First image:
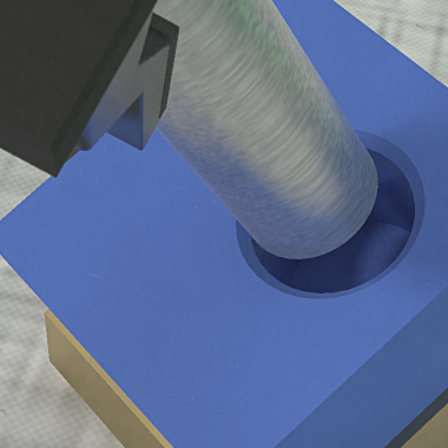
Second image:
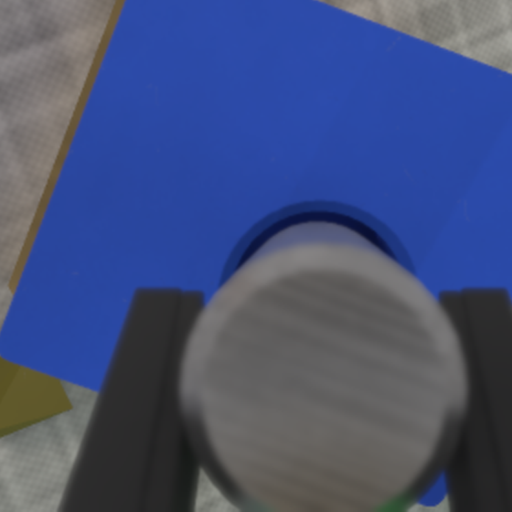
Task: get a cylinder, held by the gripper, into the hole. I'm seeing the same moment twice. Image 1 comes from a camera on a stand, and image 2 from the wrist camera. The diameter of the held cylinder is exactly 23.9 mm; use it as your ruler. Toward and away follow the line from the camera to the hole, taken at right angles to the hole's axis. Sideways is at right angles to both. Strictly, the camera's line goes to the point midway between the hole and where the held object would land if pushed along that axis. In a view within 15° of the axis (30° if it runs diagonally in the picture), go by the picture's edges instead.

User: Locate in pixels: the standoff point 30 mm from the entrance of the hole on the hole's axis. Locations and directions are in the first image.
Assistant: (284,112)
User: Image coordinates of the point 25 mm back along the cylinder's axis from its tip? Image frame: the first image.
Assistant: (255,121)
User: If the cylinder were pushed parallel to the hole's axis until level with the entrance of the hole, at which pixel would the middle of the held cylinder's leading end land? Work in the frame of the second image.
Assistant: (315,292)
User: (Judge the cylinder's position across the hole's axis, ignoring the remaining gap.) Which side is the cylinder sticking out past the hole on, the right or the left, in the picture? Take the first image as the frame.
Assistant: left
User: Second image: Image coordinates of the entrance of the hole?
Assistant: (319,302)
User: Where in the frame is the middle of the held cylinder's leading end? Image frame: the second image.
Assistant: (317,297)
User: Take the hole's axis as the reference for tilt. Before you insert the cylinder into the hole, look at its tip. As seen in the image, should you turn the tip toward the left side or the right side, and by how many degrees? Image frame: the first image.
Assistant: The left side, 7 degrees
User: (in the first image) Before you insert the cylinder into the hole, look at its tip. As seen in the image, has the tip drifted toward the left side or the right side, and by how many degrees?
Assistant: The right side, 7 degrees
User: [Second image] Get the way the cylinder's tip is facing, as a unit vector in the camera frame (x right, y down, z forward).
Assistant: [0.00, 0.13, 0.99]
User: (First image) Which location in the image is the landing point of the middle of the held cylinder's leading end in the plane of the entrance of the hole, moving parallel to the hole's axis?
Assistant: (319,211)
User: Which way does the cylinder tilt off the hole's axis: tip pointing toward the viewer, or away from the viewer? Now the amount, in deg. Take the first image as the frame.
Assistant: 3 degrees toward
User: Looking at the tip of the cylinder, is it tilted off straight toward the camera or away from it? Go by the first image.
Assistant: Toward
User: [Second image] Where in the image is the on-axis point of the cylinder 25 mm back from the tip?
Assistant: (318,317)
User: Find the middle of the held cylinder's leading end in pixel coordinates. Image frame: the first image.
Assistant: (314,200)
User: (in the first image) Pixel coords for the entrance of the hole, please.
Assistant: (328,211)
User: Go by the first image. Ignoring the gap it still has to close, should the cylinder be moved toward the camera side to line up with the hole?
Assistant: Yes
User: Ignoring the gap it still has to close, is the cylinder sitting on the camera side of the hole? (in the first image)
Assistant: No
